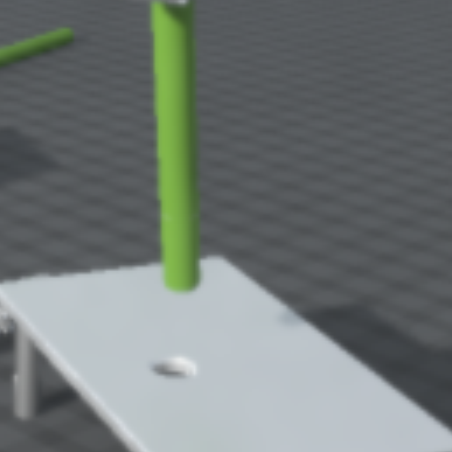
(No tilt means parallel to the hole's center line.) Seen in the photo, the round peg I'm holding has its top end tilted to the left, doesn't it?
Yes
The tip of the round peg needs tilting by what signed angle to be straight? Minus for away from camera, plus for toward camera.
+19°
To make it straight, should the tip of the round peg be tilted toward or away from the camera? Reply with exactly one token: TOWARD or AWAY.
TOWARD
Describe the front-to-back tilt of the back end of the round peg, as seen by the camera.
Leaning toward the camera
